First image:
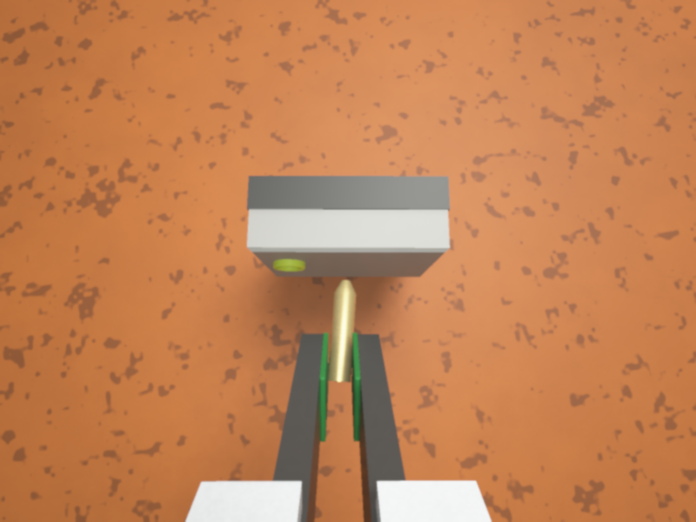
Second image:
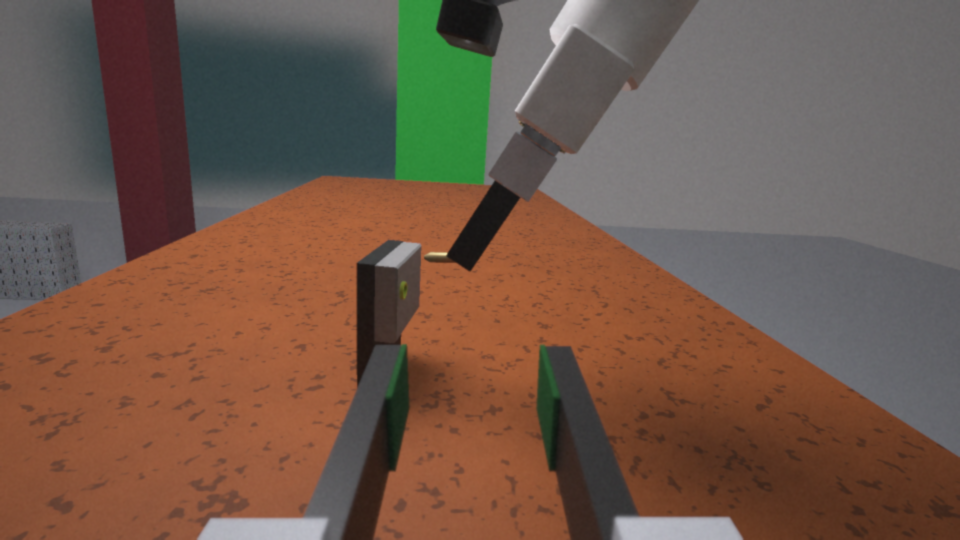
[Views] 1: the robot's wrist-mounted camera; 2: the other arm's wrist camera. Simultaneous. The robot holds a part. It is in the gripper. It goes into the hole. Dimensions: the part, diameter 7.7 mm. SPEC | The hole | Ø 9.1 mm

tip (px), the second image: (424,257)
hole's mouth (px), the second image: (405,290)
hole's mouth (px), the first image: (289,268)
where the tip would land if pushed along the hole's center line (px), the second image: (413,256)
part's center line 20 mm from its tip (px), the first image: (341,338)
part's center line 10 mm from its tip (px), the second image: (437,257)
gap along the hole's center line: 8 mm
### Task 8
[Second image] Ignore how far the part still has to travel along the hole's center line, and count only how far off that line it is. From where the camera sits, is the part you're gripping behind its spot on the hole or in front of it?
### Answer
Behind
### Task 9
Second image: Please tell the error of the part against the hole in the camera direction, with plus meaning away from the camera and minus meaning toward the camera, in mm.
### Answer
+16 mm
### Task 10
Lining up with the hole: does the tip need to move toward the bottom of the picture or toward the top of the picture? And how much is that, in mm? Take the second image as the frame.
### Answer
25 mm down
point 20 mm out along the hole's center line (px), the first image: (287,319)
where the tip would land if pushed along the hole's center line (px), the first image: (346,258)
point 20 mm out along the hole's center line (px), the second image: (433,293)
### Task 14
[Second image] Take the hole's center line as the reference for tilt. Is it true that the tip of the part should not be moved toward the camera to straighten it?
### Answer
No
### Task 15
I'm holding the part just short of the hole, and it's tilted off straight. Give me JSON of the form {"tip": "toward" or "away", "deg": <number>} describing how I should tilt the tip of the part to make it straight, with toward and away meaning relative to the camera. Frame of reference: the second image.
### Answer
{"tip": "toward", "deg": 5}
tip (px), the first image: (345,281)
